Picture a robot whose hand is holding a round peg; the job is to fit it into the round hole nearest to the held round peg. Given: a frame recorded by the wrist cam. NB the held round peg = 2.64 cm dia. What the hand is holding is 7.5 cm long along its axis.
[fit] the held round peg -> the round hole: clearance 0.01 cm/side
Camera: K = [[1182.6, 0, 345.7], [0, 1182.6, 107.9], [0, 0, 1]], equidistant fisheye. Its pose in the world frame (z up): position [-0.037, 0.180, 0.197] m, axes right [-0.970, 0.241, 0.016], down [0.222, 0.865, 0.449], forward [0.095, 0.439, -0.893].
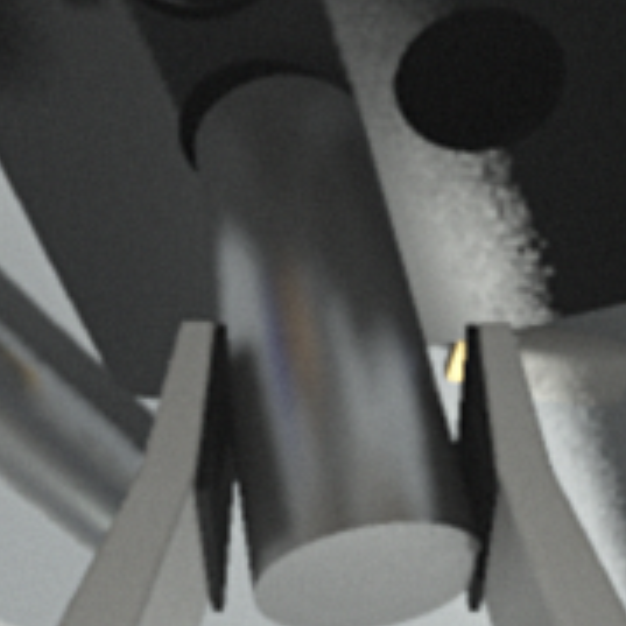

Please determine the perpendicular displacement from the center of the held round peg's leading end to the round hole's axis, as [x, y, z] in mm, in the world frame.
[2.5, -1.1, 0.1]
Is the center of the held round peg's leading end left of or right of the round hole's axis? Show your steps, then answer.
Tip at [280, 142], round hole at [263, 132]
Gap along the axis ≈ 2.3 mm
Pushed straight in, it lands at [280, 134]
Its miss has a component of 17.5 px right
Scale that way ≈ 6.46 px/mm
Offset = 17.5 / 6.46 = 2.7 mm
=> right
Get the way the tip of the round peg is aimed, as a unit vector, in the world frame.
[0.10, -0.26, -0.96]
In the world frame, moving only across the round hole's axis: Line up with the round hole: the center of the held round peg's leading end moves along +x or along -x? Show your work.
Move right ≈ -2.7 mm, along [-0.96, 0.28, -0.04]
Move farther from the camera ≈ -0.3 mm, along [0.28, 0.95, -0.12]
x: -2.7 × -0.96 + -0.3 × 0.28 = 2.5 mm
=> +x
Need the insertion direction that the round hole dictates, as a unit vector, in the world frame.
[0.00, -0.13, -0.99]
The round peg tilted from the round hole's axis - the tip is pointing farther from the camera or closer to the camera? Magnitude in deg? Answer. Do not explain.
6° closer
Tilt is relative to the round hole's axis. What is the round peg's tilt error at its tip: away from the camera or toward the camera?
The tip is off by 6° toward the camera.
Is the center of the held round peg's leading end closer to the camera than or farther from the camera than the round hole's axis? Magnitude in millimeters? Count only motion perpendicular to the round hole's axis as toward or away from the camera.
0.3 mm farther
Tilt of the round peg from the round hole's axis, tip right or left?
left
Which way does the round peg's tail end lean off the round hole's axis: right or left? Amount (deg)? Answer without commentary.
7° right
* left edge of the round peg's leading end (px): [195, 149]
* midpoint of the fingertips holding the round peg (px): [346, 391]
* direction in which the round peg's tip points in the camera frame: [-0.17, -0.64, 0.75]
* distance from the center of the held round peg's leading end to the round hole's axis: 2.7 mm
